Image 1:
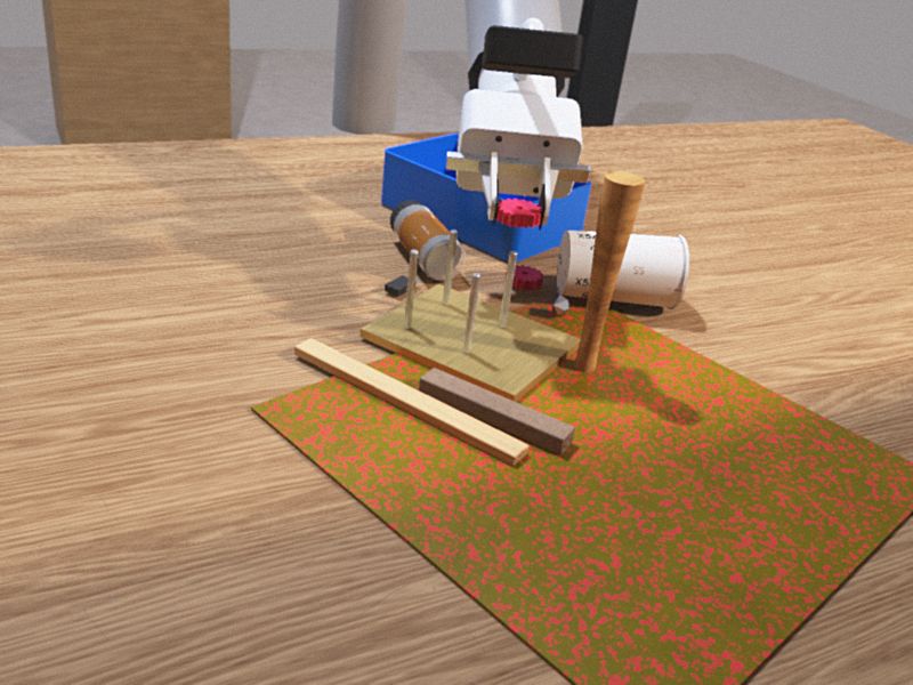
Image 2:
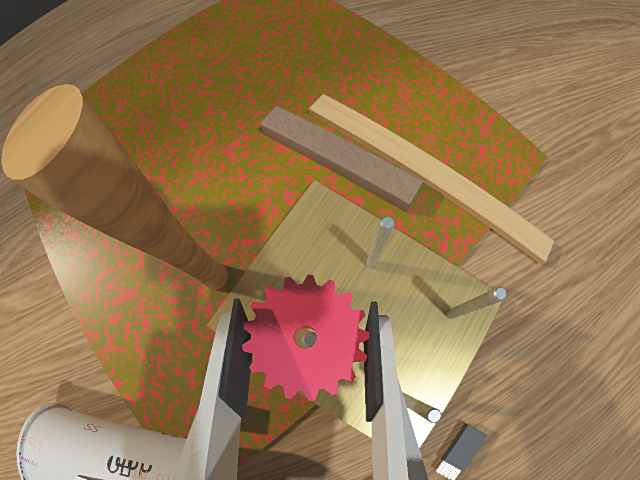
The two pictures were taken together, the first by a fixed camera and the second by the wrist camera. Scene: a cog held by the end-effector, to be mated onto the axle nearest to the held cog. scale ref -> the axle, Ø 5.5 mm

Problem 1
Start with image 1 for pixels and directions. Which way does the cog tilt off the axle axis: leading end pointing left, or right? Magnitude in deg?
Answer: 0 degrees
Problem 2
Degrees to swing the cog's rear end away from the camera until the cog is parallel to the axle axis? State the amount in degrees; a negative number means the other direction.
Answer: 1
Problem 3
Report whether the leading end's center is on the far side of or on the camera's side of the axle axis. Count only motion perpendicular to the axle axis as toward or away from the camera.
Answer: Far side
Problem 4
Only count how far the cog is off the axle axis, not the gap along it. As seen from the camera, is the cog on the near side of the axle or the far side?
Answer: far
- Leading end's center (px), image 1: [517, 219]
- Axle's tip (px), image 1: [513, 252]
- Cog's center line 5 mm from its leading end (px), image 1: [518, 212]
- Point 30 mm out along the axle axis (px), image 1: [519, 212]
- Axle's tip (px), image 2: [310, 339]
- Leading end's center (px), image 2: [307, 339]
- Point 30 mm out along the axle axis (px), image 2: [303, 334]
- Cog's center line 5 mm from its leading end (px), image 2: [305, 337]
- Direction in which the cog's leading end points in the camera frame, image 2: [0.00, 0.35, 0.94]
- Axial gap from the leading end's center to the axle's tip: 24.6 mm
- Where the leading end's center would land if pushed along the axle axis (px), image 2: [312, 342]
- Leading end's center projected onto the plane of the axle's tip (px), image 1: [512, 251]
